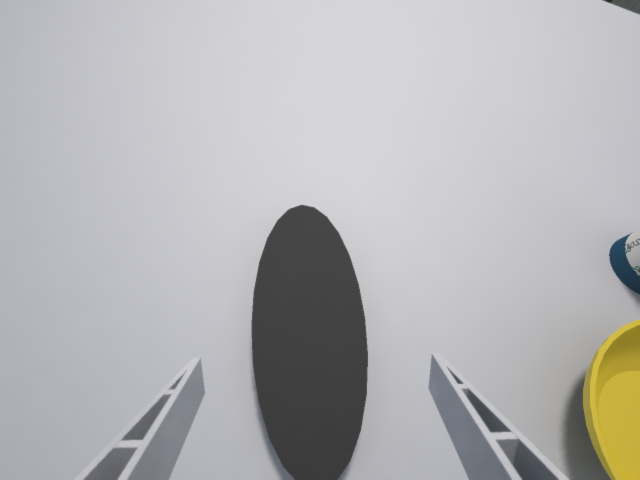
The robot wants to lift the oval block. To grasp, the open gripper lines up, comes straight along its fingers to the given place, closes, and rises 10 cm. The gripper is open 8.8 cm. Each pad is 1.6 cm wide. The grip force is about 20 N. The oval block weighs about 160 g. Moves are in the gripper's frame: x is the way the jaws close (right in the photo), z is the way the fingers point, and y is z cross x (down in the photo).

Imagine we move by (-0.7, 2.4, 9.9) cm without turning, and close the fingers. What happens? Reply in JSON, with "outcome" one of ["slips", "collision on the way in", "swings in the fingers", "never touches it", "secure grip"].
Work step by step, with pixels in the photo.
Open fingertips: (244, 310) and (369, 308)
Their height above the table: 1.5 cm
Way in: clear.
The fingers overlap it by 0.7 cm from their tips.
Width at the pads: 7.8 cm
Once gripped, the pads press on it head-on.
Weight: about 160 g
Center of mass: (308, 324)
The pads can hold that.
Answer: {"outcome": "secure grip"}
